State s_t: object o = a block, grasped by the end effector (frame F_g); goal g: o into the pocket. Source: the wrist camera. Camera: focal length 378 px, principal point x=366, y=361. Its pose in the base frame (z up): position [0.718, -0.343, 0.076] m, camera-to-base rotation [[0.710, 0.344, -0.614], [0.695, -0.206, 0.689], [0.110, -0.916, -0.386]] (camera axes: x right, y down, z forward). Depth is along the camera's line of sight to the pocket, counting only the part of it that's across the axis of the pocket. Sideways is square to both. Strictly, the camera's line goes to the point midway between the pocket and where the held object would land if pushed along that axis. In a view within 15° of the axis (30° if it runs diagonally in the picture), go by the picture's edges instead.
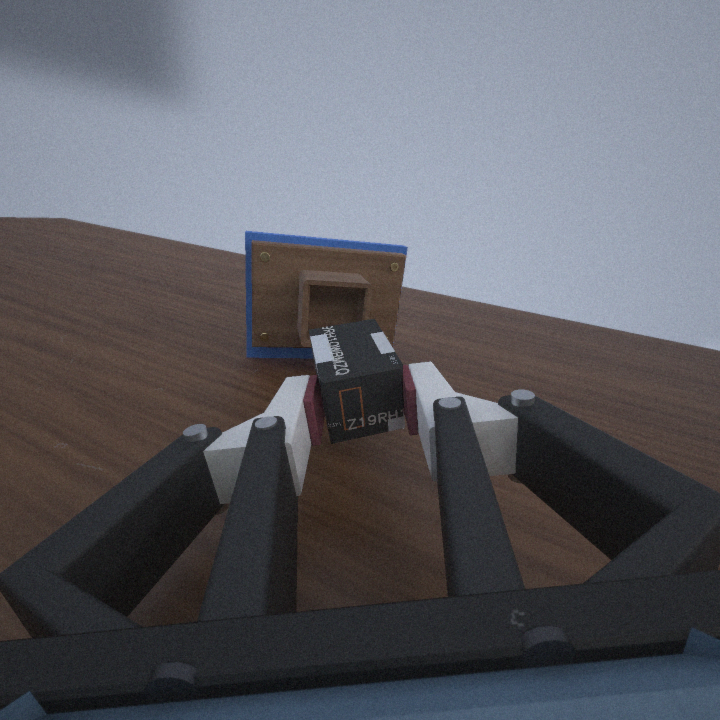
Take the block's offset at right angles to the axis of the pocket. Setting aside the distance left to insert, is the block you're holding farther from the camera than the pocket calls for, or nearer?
Farther

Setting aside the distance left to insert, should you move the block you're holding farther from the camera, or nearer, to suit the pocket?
Nearer

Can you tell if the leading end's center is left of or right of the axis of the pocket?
Left

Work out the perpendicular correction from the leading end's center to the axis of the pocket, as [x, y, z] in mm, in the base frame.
[0.8, 1.3, 3.7]

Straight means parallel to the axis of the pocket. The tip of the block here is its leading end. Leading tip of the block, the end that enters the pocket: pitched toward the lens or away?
Toward the lens

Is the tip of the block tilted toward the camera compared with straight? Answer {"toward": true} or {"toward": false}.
{"toward": true}

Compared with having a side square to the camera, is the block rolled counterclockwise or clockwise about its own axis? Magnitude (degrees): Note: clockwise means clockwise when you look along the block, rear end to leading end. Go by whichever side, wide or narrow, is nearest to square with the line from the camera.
Clockwise, 12 degrees

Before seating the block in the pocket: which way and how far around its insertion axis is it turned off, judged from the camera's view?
counterclockwise 12°

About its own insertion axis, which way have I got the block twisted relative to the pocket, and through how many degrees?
Counterclockwise, through 12 degrees.

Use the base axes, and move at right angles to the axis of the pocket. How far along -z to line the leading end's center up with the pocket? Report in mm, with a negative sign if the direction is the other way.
-3.7

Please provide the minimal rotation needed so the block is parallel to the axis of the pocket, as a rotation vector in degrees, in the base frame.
[-3, -5, -1]
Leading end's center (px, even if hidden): x=345, y=352
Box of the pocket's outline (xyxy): [307, 286, 366, 342]
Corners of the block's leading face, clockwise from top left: x=310, y=330, x=372, y=320, x=376, y=371, x=319, y=382
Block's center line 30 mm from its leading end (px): x=364, y=403
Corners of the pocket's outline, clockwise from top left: x=310, y=286, x=366, y=290, x=360, y=342, x=307, y=340
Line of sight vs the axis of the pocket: 19 degrees
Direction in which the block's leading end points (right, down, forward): [-0.23, -0.49, 0.84]
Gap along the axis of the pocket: 30.5 mm
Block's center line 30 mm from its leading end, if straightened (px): x=364, y=394
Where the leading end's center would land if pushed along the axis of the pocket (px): x=332, y=324
